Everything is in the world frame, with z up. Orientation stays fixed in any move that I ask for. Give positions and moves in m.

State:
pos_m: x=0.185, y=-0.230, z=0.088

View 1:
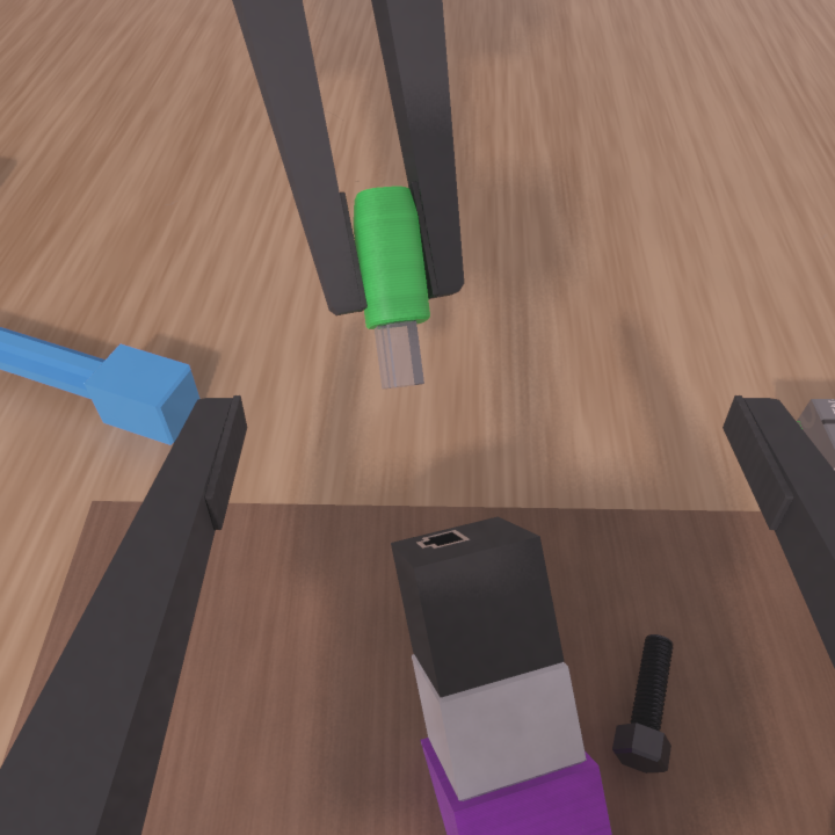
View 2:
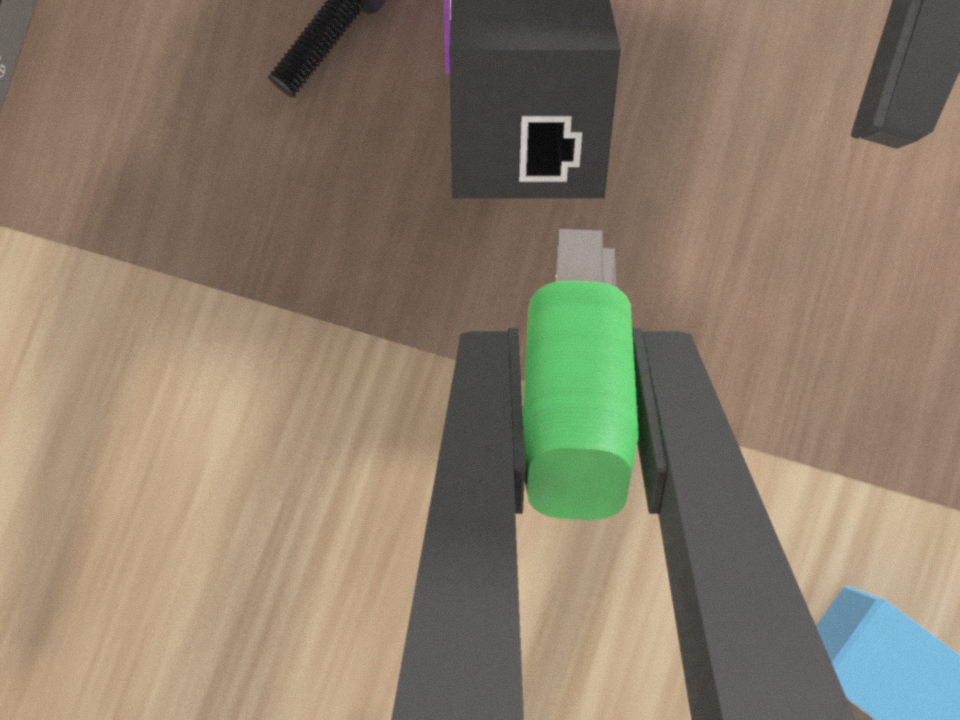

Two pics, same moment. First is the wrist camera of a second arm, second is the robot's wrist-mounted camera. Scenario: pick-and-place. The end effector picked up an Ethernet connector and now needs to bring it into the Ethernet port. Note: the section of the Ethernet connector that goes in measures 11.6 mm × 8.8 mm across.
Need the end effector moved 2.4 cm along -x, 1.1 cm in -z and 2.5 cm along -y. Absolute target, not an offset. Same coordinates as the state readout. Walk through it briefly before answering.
Now at x=0.185, y=-0.230, z=0.088
Move by x=-0.024, y=-0.025, z=-0.011
x: 0.185 - 0.024 = 0.161
y: -0.230 - 0.025 = -0.255
z: 0.088 - 0.011 = 0.077
So: x=0.161, y=-0.255, z=0.077
